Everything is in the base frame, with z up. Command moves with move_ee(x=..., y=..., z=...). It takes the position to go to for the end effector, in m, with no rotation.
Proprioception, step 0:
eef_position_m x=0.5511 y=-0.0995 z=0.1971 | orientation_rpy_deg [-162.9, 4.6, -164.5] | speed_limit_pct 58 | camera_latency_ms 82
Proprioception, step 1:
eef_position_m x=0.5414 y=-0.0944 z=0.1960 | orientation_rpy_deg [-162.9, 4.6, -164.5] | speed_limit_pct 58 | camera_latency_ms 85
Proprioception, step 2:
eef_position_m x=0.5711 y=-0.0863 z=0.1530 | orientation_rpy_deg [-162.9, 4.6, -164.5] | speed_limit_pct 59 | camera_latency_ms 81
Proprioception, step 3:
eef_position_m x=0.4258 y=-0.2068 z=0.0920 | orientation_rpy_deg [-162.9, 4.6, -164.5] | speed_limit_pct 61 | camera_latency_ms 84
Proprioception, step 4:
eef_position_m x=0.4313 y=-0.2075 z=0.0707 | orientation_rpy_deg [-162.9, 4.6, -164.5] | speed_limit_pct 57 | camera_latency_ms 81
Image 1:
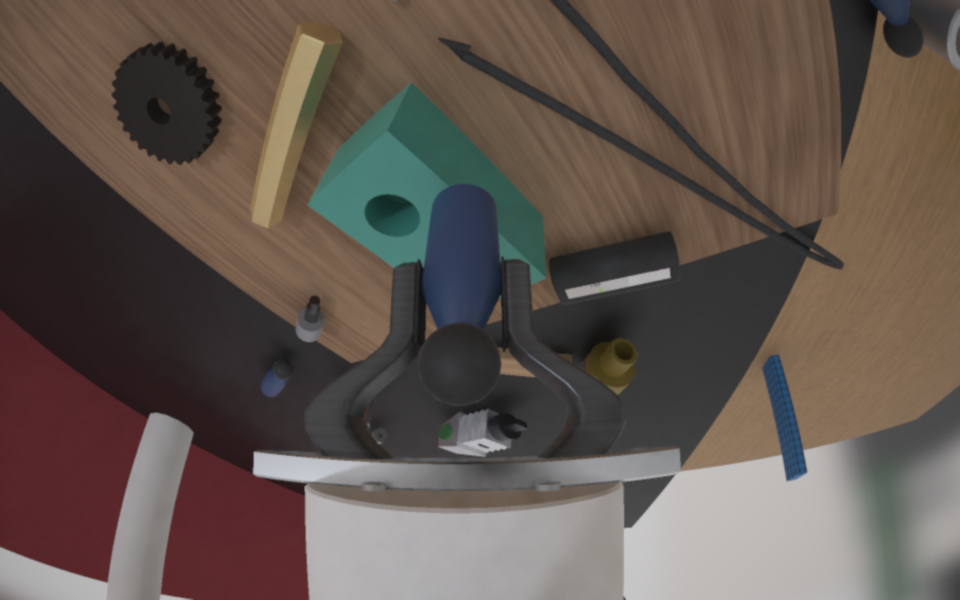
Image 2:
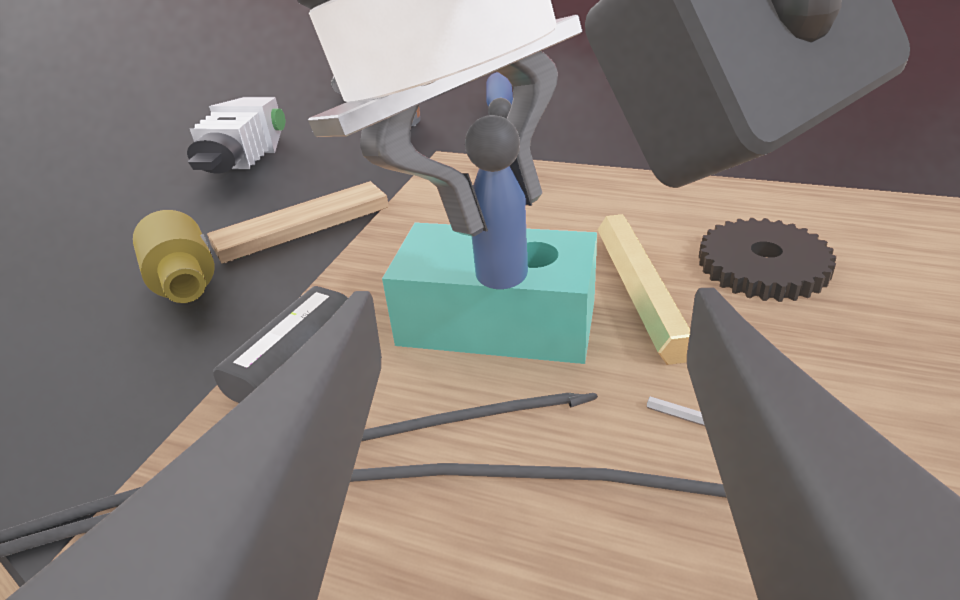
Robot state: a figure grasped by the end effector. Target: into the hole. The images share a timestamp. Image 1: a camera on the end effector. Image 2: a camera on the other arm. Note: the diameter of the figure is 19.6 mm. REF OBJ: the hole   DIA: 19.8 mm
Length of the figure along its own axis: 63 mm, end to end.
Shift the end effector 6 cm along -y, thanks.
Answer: move_ee(x=0.4313, y=-0.2675, z=0.0707)
